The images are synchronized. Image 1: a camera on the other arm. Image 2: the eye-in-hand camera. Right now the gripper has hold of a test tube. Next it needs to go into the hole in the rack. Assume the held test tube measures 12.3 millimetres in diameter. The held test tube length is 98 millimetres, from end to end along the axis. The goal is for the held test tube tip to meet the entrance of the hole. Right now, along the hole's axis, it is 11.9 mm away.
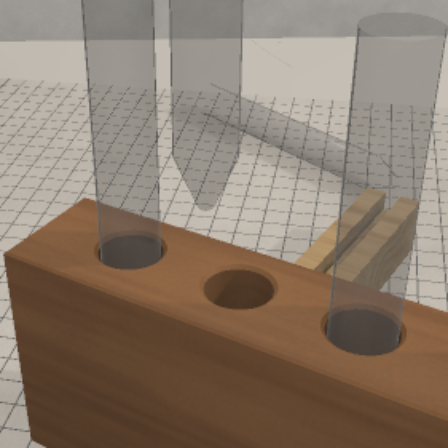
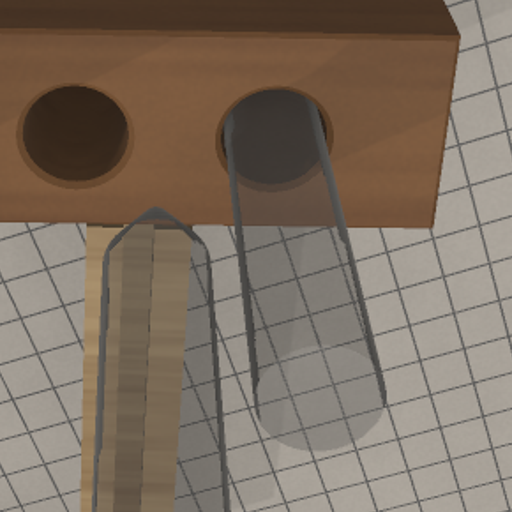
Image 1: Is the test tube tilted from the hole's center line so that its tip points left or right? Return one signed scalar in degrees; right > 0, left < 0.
0

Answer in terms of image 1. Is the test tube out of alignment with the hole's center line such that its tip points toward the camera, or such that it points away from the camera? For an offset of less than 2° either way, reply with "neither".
neither

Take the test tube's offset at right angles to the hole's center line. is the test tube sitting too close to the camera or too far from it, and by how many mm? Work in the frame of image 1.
too far from the camera, 9.0 mm

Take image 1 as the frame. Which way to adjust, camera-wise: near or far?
Near.
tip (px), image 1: (205,206)
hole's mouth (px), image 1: (238,285)
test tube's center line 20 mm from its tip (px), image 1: (206,109)
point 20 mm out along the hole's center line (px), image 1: (241,193)
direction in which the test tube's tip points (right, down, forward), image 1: [0.02, 0.84, 0.54]
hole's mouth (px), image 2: (75,137)
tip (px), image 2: (155,218)
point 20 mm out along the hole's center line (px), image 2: (68,215)
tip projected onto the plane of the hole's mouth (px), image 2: (155,171)
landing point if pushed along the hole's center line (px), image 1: (205,259)

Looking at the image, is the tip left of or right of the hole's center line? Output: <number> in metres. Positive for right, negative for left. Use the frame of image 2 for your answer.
+0.0102

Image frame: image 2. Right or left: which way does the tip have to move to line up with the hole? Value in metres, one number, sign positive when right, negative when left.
-0.0102
